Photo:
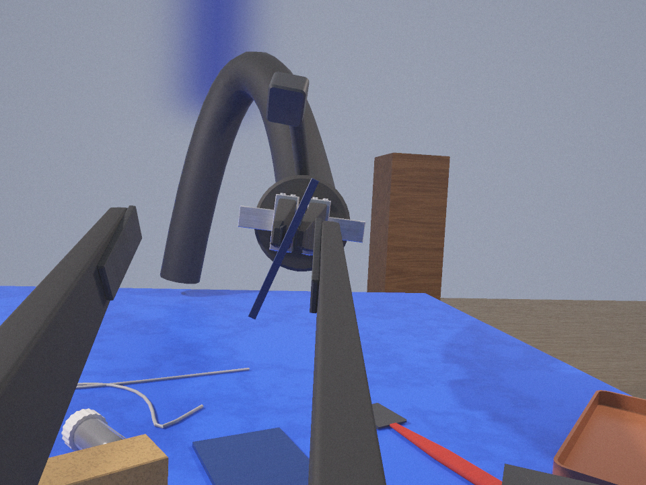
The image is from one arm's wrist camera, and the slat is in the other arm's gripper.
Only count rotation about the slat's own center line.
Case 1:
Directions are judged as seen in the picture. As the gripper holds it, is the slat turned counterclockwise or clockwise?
clockwise
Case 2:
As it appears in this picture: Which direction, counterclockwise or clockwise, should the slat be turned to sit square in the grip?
counterclockwise
